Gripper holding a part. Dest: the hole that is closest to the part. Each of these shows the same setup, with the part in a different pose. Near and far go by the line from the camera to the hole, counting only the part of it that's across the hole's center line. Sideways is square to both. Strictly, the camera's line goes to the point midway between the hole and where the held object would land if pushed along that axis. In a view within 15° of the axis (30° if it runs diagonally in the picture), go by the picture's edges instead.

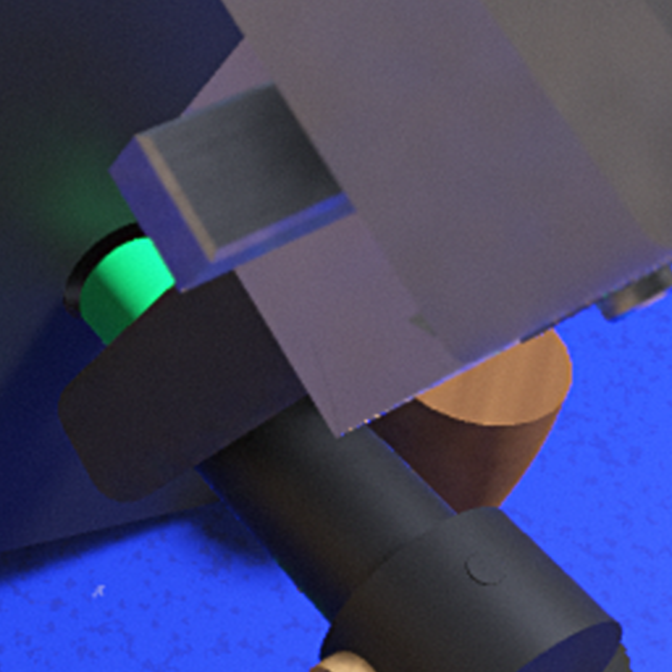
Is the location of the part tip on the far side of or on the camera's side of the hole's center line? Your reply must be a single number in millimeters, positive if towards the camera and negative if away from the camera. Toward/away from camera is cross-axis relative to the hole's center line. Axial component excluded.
-0.2
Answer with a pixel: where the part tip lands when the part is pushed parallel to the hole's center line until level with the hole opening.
(116, 272)

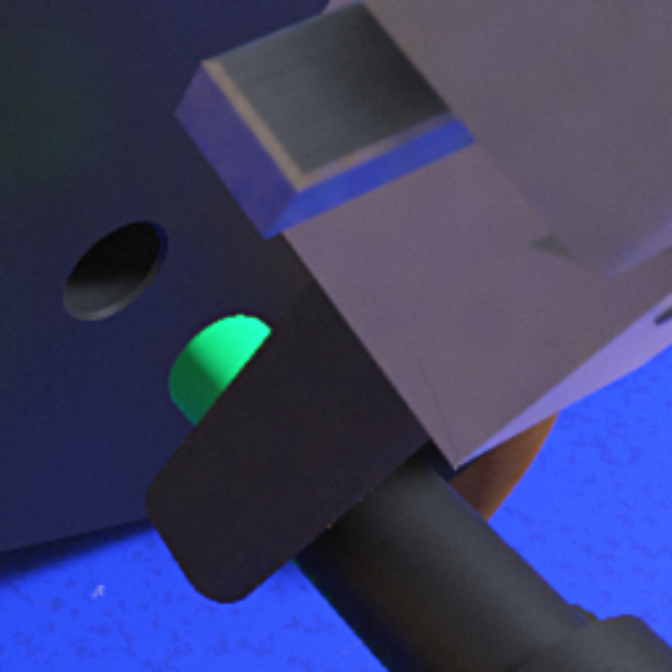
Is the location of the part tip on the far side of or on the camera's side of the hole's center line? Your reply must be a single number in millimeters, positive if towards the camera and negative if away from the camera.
+0.4
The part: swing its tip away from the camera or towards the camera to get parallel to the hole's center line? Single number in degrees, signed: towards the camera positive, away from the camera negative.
+5
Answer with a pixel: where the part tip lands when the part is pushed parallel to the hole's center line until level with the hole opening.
(123, 263)

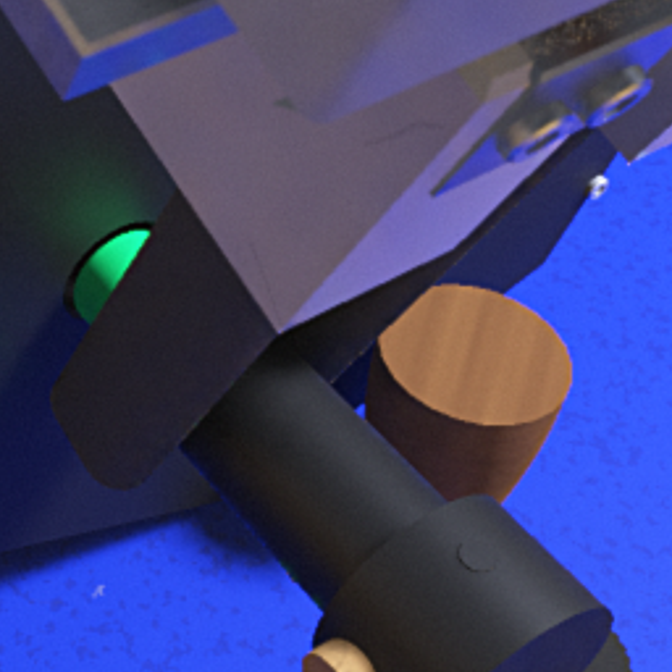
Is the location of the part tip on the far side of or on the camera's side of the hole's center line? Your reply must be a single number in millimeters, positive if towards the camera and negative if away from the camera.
0.0
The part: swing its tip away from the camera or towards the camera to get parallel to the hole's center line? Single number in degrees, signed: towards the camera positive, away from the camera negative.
0
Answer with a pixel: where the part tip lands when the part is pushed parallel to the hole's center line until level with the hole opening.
(116, 271)

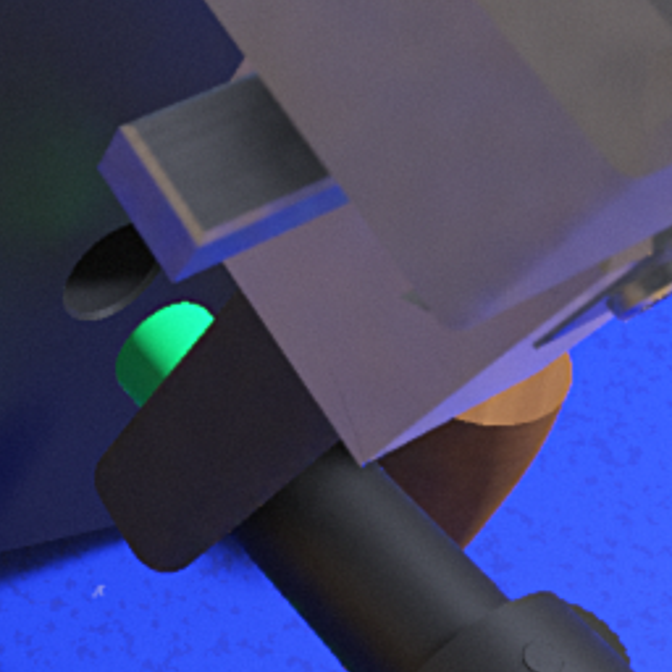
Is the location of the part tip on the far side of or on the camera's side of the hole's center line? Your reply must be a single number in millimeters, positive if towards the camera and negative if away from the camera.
-4.3
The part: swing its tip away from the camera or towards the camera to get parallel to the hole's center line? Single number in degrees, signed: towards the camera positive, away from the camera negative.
0
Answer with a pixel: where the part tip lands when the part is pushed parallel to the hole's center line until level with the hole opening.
(113, 294)

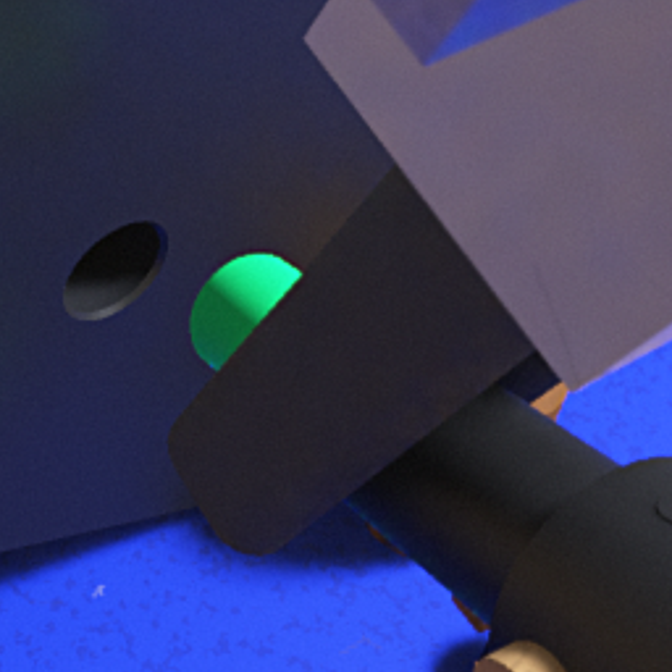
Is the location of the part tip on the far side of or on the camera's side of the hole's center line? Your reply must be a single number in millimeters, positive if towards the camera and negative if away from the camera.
+14.8
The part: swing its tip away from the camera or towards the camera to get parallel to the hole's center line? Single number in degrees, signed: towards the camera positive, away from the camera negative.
+17
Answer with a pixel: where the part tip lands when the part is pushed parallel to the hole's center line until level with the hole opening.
(122, 190)

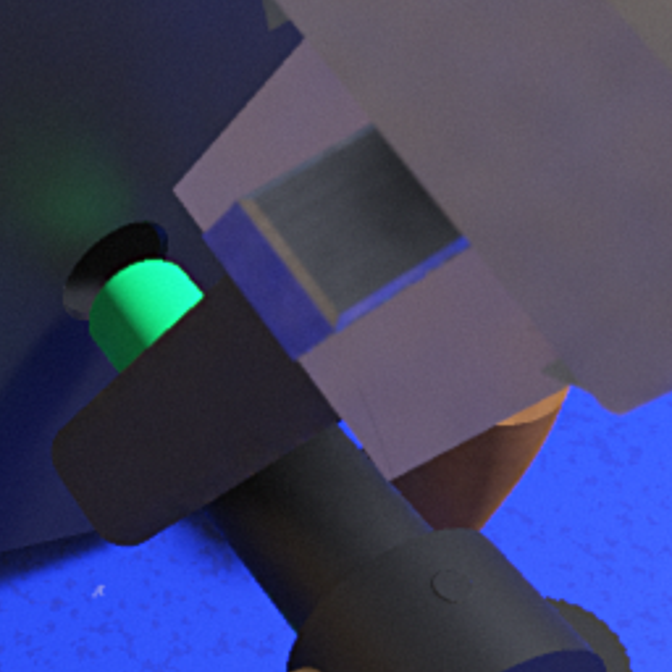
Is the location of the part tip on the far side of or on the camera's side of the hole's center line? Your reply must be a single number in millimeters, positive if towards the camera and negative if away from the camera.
-1.8
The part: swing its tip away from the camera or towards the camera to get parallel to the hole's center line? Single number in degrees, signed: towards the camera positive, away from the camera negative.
+8
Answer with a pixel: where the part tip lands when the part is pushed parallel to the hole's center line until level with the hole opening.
(115, 281)
